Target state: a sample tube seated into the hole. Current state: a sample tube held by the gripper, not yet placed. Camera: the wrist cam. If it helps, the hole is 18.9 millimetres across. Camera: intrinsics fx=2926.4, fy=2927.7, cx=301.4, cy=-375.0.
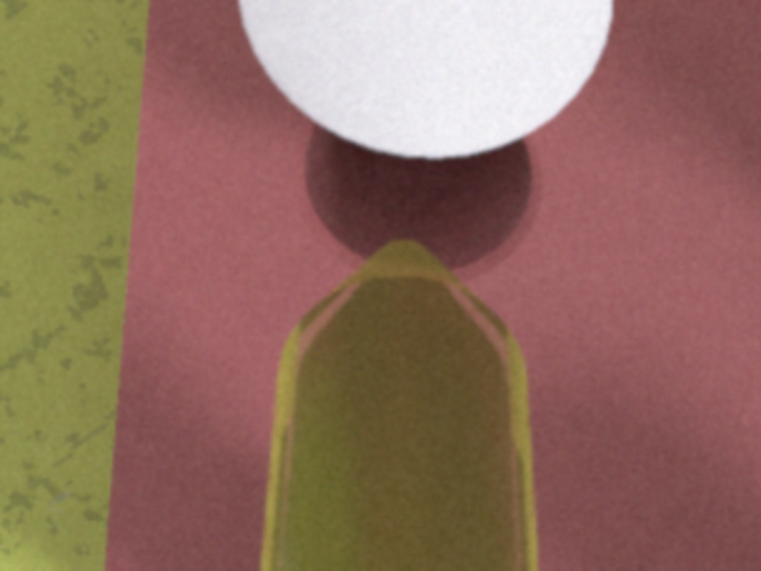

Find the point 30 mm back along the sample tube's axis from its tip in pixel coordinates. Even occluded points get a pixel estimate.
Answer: [400, 499]

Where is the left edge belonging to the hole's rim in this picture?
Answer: [303, 160]

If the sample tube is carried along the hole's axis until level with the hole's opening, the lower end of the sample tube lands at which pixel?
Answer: [416, 178]

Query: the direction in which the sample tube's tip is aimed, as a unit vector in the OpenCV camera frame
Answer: [0.04, -0.33, 0.94]

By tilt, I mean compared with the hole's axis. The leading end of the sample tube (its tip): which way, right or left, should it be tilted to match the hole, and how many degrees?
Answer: Right, 4°

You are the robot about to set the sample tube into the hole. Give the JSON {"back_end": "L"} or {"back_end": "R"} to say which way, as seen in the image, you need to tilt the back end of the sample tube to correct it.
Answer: {"back_end": "L"}

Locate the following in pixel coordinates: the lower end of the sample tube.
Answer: [403, 265]

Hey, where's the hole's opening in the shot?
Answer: [416, 178]

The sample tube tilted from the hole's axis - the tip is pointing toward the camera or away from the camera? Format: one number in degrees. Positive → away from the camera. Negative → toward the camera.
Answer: +1

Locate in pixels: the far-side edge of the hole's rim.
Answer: [402, 277]

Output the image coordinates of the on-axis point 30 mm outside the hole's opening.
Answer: [385, 389]
